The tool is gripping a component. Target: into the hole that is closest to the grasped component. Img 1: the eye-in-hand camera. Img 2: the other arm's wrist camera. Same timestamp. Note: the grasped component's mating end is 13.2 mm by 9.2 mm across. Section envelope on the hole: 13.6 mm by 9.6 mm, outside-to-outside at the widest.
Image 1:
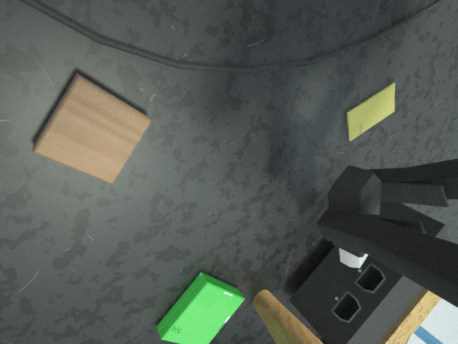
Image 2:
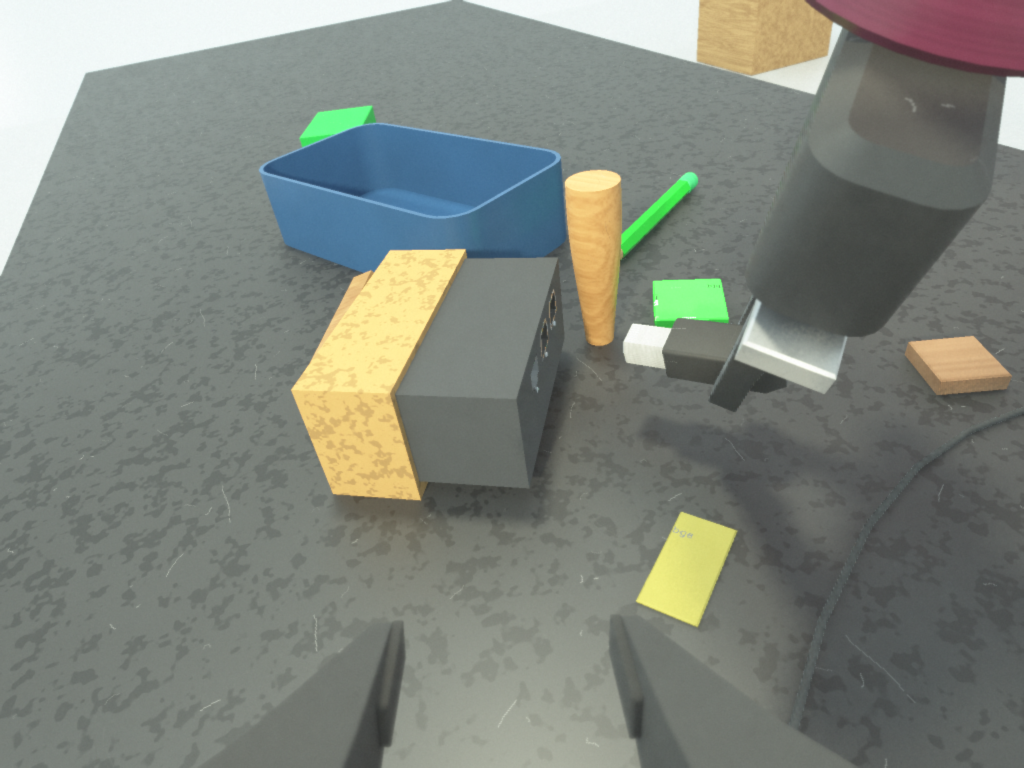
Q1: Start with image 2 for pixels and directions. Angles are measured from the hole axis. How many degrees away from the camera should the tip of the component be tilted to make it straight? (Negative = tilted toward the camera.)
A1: -18°

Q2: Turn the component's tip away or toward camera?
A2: toward

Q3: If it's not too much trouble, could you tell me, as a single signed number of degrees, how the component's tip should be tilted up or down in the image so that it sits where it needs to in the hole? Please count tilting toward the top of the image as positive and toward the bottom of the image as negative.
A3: -7°

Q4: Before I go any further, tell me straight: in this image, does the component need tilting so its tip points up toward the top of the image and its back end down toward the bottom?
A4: No

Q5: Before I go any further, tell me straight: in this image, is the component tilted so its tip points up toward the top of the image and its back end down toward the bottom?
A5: Yes

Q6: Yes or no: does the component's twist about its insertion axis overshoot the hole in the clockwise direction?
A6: No
